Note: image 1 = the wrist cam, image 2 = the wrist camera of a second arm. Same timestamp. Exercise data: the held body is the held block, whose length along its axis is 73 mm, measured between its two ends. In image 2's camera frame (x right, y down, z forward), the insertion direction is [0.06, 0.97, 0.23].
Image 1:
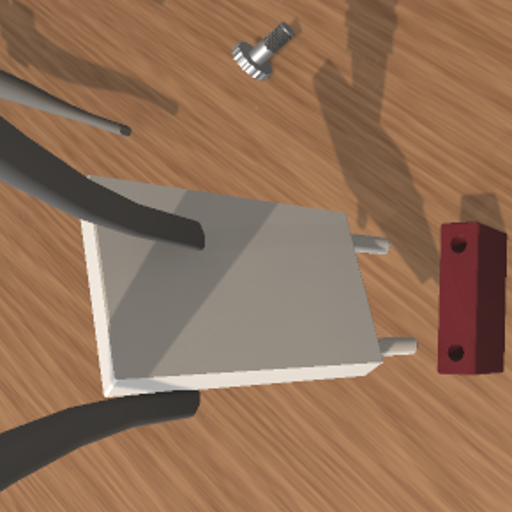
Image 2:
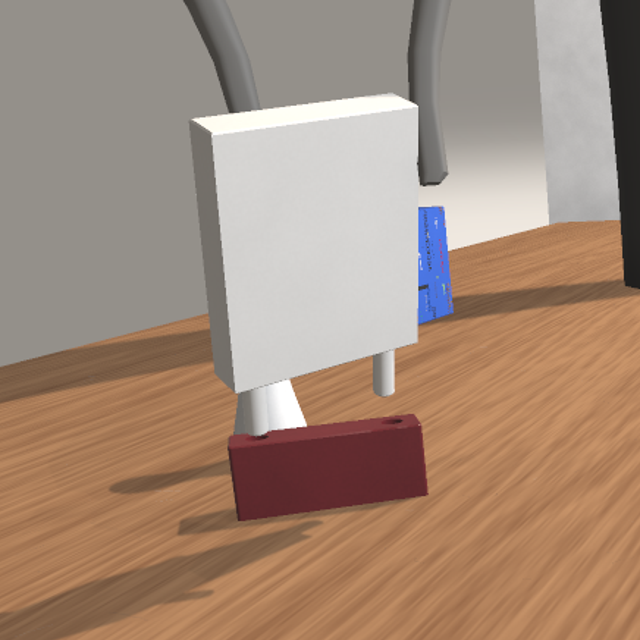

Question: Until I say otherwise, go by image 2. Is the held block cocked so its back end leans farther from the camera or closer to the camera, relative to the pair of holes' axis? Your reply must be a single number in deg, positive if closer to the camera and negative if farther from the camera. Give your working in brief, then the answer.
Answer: If it were straight, the held block would be seen about 78° from end-on
It's seen about 59° from end-on
Its back end leans 78 - 59 = 19° closer to the camera, so its tip points farther from the camera
Final answer: +19

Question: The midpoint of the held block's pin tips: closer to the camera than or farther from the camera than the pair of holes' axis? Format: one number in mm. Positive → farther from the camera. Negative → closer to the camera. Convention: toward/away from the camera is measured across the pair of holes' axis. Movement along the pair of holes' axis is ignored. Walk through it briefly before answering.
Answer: Image 2: tip at (322, 411), pair of holes at (325, 429)
Image 1: tip at (399, 294), pair of holes at (457, 298)
Let g be the gap along the axis, d the offset away from image 2's camera, and s the offset to the right in image 2
s ≈ 0.0 mm
In image 2 it looks 4.4 mm out along the axis: 0.97 g + 0.22 d = 4.4
In image 1 it looks 17.2 mm out along the axis: 0.54 g - 0.84 d - 0.08 s = 17.2
Solving: g = 8.0 mm, d = -15.3 mm
Final answer: -15.3

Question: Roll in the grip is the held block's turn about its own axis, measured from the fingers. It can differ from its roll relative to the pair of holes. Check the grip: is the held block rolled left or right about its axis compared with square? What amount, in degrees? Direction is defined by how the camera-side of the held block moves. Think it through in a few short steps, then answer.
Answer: Across its tip, its midline runs from (247, 434) to (392, 390)
Square in the fingers, that would run from (238, 418) to (403, 405)
So it's rolled about 24° right
Final answer: Right, 24°

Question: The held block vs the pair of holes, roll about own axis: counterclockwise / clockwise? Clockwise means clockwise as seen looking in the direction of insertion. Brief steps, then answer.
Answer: Across its tip, its midline runs from (247, 434) to (392, 390)
Matched to the pair of holes, that would run from (238, 417) to (403, 405)
So it's rolled about 24° counterclockwise
Final answer: Counterclockwise

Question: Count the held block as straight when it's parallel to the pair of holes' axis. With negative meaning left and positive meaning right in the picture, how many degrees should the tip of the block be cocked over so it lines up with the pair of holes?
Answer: 3°

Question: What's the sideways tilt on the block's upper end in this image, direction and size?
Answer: Right, 3°

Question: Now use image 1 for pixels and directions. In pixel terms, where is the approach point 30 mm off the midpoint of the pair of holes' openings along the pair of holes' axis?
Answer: (394, 289)

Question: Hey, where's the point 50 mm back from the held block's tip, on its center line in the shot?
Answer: (217, 288)

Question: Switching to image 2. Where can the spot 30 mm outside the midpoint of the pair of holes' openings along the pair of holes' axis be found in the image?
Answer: (311, 313)

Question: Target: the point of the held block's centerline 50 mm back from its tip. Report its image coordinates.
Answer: (313, 215)

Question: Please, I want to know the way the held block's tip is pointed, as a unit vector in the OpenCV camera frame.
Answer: [-0.08, 0.85, 0.52]

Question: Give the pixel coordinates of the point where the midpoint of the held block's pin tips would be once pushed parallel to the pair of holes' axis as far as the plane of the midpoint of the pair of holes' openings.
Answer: (326, 443)

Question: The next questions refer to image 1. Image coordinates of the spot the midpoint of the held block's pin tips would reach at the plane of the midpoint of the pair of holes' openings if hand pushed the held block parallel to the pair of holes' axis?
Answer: (416, 296)

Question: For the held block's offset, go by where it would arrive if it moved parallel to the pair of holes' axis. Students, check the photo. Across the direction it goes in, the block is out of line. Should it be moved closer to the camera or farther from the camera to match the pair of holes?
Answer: Closer

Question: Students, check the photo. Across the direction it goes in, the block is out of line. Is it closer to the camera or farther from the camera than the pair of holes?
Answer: Farther
